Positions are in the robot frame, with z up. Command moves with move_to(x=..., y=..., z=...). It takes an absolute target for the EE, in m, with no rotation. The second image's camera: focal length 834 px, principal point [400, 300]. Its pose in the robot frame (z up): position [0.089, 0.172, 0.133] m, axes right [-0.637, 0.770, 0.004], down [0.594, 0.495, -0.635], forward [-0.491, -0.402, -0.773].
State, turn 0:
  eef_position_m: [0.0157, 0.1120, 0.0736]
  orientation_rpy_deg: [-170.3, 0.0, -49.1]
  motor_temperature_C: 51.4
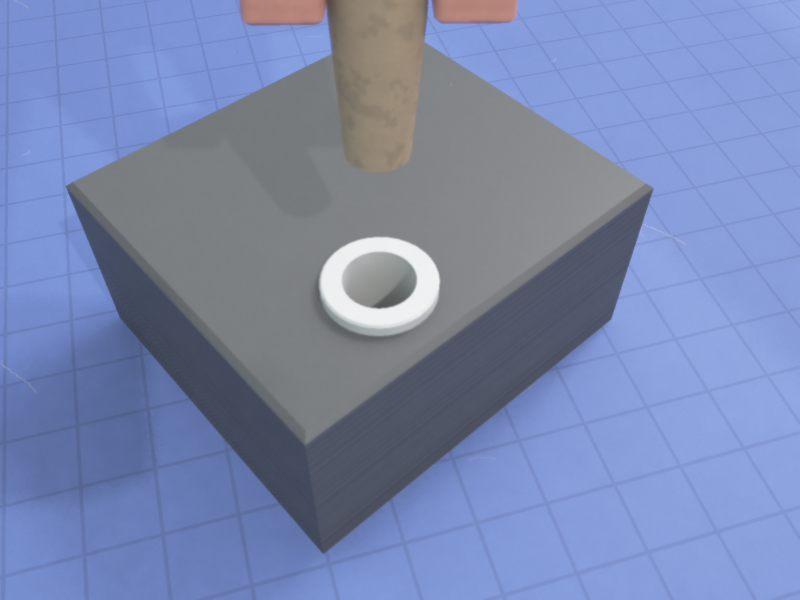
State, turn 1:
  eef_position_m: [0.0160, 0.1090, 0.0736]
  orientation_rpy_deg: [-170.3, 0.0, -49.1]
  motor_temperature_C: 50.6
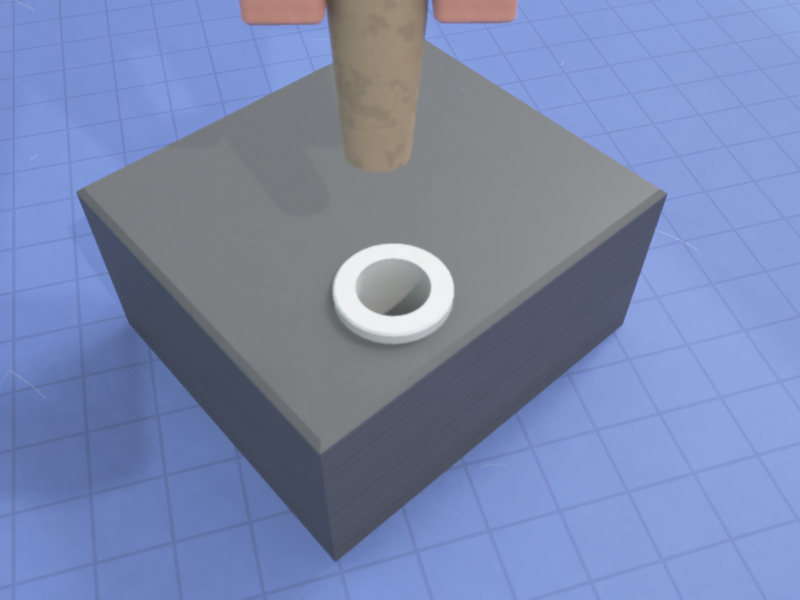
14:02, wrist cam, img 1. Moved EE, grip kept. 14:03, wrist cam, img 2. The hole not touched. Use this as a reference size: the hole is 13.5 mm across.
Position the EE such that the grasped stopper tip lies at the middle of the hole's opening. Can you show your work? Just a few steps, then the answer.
Now at [0.0160, 0.1090, 0.0736]
Move by [-0.0017, 0.0015, -0.0310]
x: 0.0160 - 0.0017 = 0.0143
y: 0.1090 + 0.0015 = 0.1105
z: 0.0736 - 0.0310 = 0.0426
=> move_to(x=0.0143, y=0.1105, z=0.0426)

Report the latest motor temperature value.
50.6 C

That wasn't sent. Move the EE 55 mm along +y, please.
move_to(x=0.0160, y=0.1640, z=0.0736)

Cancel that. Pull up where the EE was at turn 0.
[0.0157, 0.1120, 0.0736]
